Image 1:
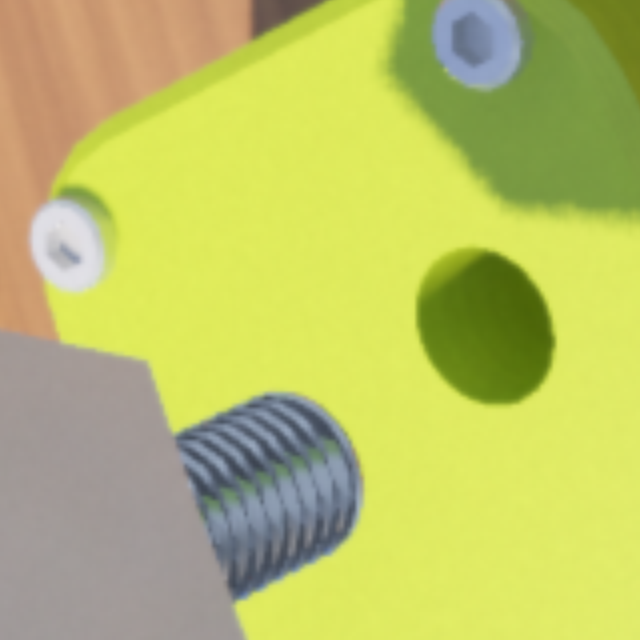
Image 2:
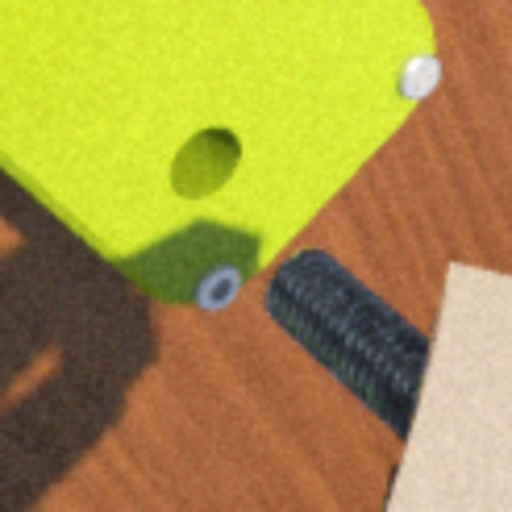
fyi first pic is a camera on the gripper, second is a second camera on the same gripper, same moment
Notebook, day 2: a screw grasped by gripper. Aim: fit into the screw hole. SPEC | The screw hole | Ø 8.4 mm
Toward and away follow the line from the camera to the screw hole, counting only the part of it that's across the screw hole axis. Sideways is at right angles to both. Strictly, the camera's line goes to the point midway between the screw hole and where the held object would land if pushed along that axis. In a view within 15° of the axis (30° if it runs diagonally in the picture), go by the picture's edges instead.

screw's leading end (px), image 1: x=299, y=471
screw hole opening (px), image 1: x=484, y=326
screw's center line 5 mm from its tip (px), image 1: x=235, y=502
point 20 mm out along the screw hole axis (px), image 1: x=266, y=431
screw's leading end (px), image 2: x=297, y=283
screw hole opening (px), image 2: x=205, y=163
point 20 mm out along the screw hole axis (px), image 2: x=314, y=266
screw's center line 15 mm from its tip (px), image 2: x=397, y=372
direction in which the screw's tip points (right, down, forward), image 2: [-0.64, -0.35, 0.68]
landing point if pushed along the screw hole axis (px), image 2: x=179, y=168
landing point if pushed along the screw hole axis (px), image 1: x=535, y=352

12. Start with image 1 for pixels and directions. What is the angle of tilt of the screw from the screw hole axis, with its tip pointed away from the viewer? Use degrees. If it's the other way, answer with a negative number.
-2

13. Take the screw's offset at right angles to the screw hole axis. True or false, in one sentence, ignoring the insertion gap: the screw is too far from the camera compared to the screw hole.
False, it is not too far from the camera.

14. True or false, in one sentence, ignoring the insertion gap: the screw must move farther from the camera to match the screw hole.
True, it must move farther from the camera.

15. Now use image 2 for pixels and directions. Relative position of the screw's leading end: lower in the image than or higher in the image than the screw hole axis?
lower

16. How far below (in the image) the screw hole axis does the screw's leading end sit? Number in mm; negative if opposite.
2.2
